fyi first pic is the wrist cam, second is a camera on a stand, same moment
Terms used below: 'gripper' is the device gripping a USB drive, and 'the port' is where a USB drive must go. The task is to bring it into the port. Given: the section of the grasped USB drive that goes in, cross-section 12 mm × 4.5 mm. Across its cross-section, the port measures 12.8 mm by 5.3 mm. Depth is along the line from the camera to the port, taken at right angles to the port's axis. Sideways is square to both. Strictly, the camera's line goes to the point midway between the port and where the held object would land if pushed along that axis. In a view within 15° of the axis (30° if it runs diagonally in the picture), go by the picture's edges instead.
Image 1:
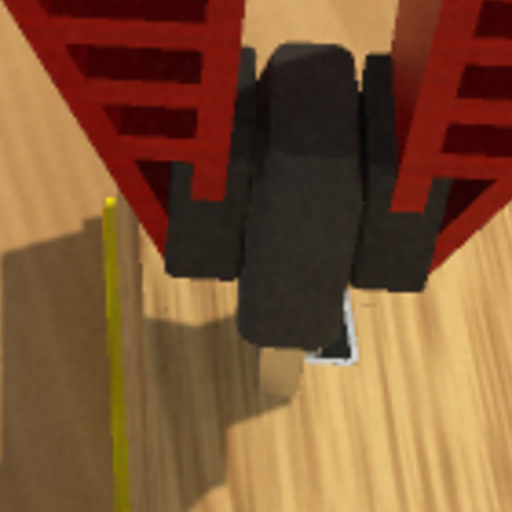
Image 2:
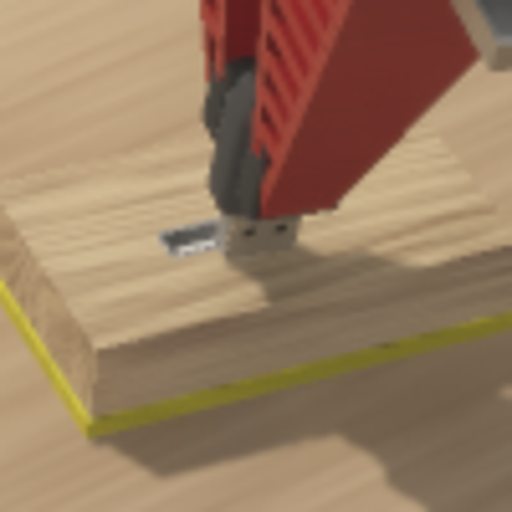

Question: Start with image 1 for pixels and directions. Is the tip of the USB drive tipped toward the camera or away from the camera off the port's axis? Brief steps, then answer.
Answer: If it were straight, the USB drive would be seen about 41° from end-on
It's seen about 37° from end-on
Its tail end leans 41 - 37 = 4° toward the camera, so its tip points away from the camera
=> away
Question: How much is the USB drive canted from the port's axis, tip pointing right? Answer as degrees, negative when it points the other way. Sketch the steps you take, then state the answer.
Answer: Tip at [276, 349]
30 mm back along its center line: [305, 152]
If it were straight, that would be at [344, 144]
The difference has a component of 33.7 px left
At about 11.25 px/mm, that's 33.7 / 11.25 = 3.0 mm
Its tail end leans asin(3.0 / 30) = 6° that way, so its tip points right
=> 6
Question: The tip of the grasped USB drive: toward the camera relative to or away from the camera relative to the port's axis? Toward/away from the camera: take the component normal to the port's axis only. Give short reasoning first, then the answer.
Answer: Image 1: tip at [276, 349], port at [319, 310]
Image 2: tip at [253, 245], port at [204, 236]
Let g be the gap along the axis, d the offset away from image 1's camera, and s the offset to the right in image 1
s ≈ -2.9 mm
In image 1 it looks -5.2 mm out along the axis: 0.67 g + 0.74 d + 0.01 s = -5.2
In image 2 it looks 7.9 mm across the axis (right is positive): -0.99 d - 0.15 s = 7.9
Solving: g = 0.6 mm, d = -7.5 mm
=> toward
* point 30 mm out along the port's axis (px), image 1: [391, 106]
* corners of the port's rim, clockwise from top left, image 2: [160, 235], [233, 217], [247, 237], [174, 255]
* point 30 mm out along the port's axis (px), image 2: [218, 88]
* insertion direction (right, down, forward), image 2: [0.01, 0.75, 0.66]
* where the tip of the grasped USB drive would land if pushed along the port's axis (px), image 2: [253, 248]
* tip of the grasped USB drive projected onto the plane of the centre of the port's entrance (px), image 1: [275, 353]
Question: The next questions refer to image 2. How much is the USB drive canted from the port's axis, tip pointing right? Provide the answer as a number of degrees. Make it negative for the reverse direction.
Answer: -5
